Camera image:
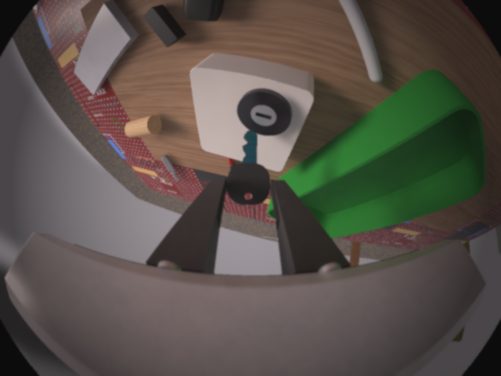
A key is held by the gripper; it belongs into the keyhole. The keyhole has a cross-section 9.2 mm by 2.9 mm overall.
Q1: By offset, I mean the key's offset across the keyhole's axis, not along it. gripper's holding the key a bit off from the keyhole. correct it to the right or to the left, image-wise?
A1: to the right
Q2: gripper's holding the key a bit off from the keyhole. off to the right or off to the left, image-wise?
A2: to the left
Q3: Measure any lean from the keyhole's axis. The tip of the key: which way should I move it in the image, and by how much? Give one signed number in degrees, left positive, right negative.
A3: -17°
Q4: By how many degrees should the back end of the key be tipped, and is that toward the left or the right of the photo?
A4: 17°, toward the left.
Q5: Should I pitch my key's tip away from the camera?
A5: Yes.
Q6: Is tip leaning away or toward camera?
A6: toward
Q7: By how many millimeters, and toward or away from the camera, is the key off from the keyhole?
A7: 12 mm away from the camera.
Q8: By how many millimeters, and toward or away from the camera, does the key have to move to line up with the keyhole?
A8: 12 mm toward the camera.
